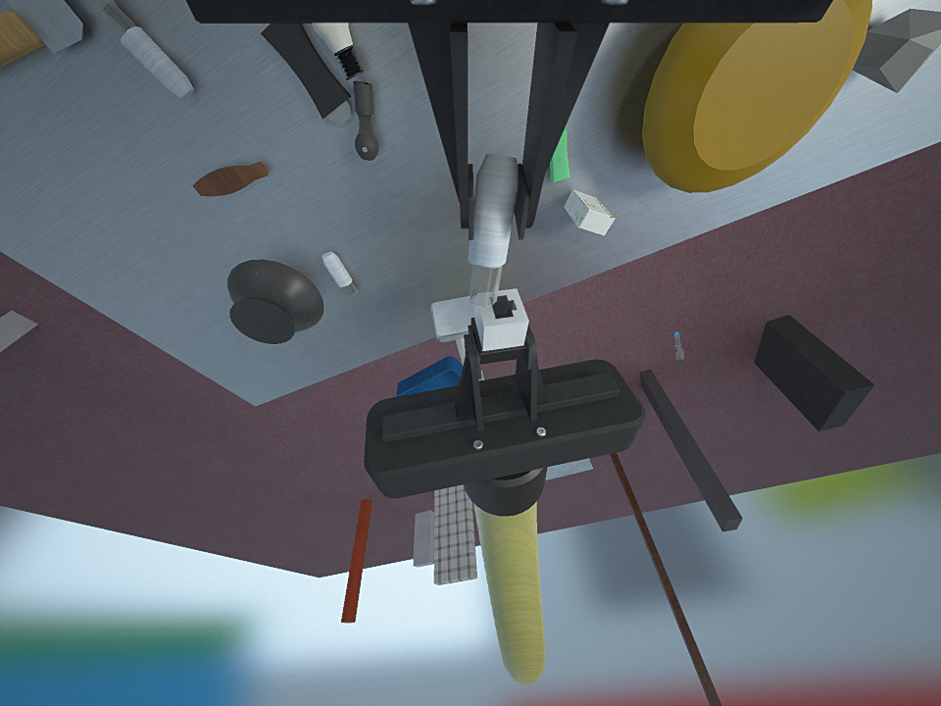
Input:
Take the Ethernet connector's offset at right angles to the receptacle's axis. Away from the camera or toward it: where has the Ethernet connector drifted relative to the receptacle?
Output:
Toward it
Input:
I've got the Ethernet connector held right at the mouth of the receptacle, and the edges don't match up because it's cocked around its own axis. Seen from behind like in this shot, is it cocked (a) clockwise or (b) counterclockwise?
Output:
a
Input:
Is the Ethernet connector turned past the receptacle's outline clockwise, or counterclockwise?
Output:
clockwise
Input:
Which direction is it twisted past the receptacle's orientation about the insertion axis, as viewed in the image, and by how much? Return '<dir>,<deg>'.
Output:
clockwise,33.1
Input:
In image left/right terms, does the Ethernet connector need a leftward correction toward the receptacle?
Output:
No
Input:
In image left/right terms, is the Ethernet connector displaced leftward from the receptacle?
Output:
Yes
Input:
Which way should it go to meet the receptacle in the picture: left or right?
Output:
Right
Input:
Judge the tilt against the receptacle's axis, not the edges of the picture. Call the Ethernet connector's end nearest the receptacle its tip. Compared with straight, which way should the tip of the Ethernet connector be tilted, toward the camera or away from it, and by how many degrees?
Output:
Away from the camera, 24.3°
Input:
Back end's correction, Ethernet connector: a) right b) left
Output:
b
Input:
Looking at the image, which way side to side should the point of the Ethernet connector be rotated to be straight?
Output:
Right
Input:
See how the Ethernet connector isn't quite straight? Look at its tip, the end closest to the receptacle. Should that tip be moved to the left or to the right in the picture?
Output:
Right
